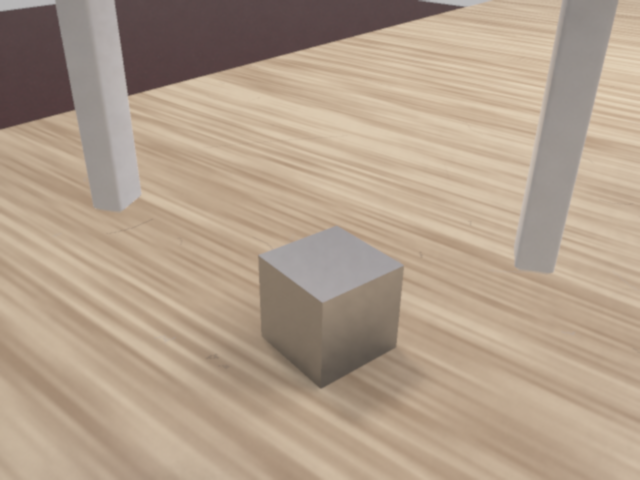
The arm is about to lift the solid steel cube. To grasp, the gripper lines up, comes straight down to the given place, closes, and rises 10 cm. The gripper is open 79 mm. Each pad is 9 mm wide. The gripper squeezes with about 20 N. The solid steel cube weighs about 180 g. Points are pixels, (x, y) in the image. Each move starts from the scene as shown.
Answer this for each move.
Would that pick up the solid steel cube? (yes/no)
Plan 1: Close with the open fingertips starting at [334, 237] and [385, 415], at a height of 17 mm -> yes
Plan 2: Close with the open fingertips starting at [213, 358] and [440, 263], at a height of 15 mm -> yes
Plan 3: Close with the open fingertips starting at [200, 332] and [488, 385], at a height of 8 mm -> no
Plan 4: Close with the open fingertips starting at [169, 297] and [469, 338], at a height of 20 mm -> no
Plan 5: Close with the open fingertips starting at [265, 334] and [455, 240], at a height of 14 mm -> yes
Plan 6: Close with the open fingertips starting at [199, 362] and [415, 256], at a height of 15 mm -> yes
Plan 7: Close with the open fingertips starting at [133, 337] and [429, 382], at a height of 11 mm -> no
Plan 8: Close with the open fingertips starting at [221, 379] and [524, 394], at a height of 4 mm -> no
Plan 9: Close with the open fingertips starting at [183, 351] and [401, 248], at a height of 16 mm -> yes
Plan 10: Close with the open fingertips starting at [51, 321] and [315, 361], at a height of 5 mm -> no
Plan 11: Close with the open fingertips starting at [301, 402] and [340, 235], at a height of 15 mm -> yes
